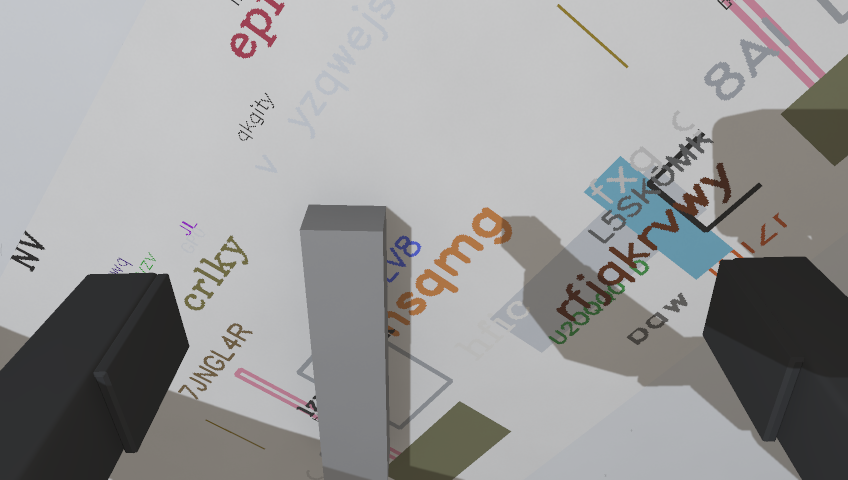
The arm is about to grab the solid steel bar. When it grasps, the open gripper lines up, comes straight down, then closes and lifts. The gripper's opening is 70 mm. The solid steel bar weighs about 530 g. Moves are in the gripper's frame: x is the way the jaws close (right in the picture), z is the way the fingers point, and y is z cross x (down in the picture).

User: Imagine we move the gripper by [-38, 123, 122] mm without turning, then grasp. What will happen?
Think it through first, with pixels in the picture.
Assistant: Open fingertips: [260, 371] and [436, 368]
Their height above the table: 15 mm
Way in: clear.
The fingers overlap it by 3 mm from their tips.
Width at the pads: 28 mm
Once gripped, the pads press on it head-on.
Weight: about 530 g
Center of mass: [352, 358], 1 mm horizontally from the middle of where it's gripped
The pads can hold that.
Answer: It's held firmly, and lifts cleanly.

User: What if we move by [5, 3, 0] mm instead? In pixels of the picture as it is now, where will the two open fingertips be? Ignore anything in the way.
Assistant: [219, 327] and [740, 315]
